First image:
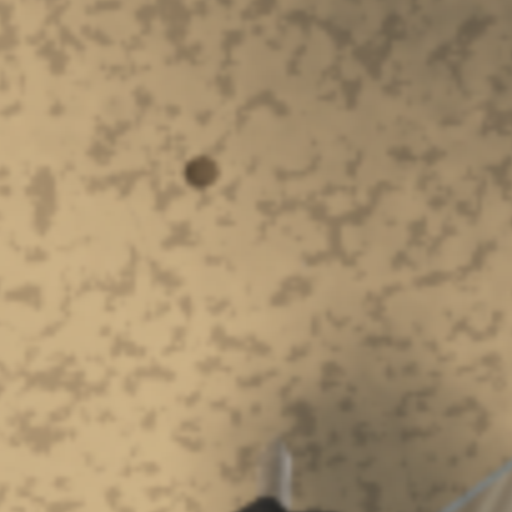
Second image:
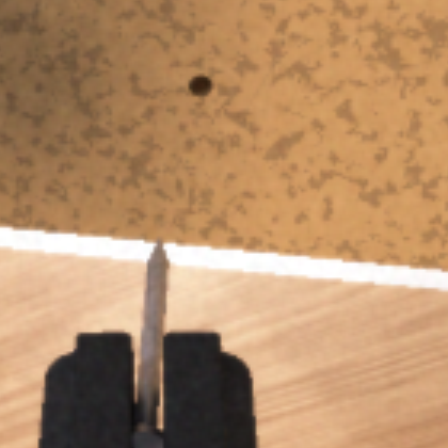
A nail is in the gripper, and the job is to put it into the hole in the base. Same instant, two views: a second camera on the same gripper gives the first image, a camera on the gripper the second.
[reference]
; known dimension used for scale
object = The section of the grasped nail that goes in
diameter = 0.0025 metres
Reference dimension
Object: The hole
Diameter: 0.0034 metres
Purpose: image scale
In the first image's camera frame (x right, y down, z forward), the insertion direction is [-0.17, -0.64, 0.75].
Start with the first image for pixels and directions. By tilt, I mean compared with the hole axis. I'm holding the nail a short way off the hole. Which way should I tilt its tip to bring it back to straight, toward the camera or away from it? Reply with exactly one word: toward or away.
toward
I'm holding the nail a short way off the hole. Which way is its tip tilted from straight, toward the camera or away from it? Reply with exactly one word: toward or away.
away
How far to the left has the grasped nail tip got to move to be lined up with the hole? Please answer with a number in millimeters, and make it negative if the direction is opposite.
1
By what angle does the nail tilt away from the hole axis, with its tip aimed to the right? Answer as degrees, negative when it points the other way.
9.1
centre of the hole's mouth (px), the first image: (201, 172)
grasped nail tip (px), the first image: (275, 435)
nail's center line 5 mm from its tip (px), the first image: (273, 469)
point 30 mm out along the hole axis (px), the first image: (247, 351)
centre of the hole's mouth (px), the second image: (200, 86)
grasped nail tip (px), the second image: (160, 237)
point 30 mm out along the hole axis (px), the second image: (176, 189)
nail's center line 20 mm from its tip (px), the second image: (150, 364)
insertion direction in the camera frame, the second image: [0.11, -0.59, 0.80]
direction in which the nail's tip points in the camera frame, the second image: [0.04, -0.74, 0.67]
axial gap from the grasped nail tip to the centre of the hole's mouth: 42 mm
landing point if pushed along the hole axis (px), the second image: (197, 84)
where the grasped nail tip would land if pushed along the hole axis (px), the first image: (207, 170)
